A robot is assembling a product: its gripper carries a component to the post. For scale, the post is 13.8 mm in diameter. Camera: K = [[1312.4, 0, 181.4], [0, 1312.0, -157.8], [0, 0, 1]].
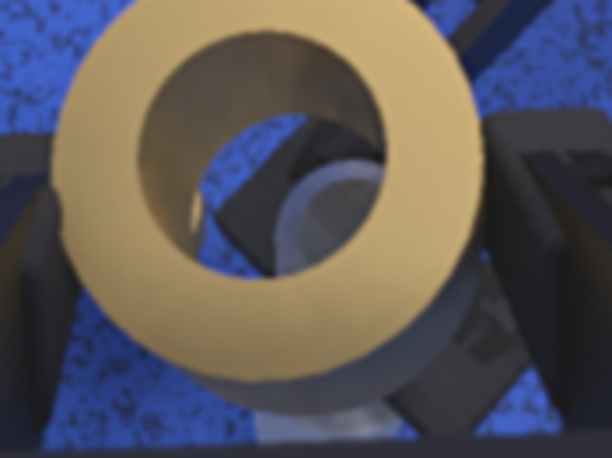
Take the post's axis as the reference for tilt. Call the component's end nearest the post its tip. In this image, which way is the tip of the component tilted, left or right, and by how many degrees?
Right, 8 degrees
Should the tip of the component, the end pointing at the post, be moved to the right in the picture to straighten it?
No
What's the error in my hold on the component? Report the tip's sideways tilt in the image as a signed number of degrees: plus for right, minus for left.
8°
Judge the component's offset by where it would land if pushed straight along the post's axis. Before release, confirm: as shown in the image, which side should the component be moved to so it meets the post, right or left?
Right
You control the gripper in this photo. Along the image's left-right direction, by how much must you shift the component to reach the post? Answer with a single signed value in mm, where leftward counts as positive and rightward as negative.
-5 mm
